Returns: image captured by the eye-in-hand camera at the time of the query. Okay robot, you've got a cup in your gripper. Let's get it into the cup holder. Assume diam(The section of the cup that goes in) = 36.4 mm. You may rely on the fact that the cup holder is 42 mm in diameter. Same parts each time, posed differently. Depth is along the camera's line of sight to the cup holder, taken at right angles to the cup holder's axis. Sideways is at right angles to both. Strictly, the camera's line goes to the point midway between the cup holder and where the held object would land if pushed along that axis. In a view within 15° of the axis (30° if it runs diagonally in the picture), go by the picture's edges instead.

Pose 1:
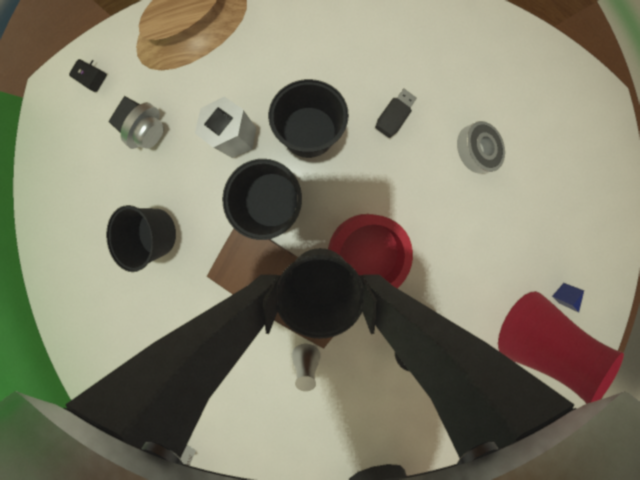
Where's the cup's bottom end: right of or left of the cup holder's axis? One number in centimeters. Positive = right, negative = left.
-3.4

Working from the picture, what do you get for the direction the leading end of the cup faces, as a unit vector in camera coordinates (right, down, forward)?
[0.00, -0.14, 0.99]

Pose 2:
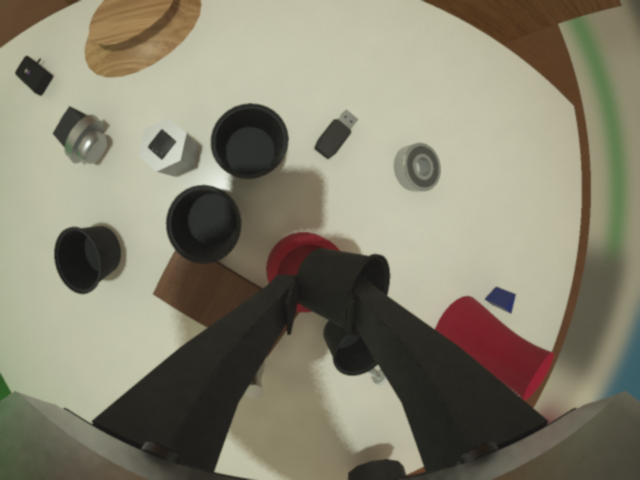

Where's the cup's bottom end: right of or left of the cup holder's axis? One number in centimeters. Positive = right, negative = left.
0.0

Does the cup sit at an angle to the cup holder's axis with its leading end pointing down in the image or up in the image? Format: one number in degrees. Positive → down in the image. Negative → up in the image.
-3

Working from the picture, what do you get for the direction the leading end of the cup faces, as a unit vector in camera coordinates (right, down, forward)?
[-0.75, -0.16, 0.64]

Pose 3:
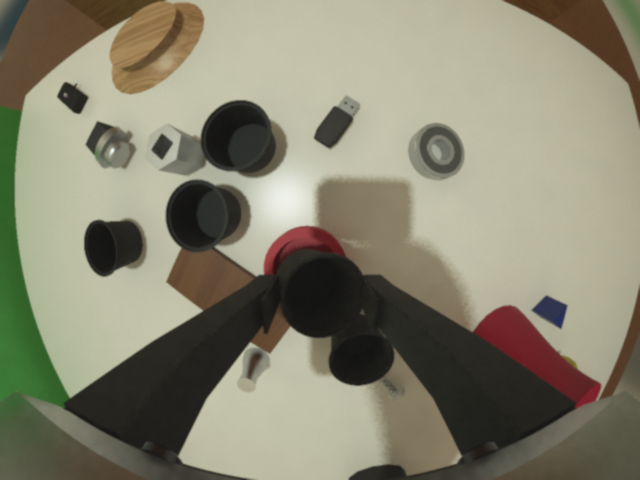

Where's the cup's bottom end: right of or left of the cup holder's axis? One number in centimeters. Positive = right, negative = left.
+0.1

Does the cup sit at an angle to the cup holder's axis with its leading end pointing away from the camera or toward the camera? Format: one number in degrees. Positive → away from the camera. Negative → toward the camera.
+5

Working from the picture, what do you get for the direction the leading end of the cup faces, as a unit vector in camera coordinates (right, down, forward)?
[-0.32, -0.11, 0.94]
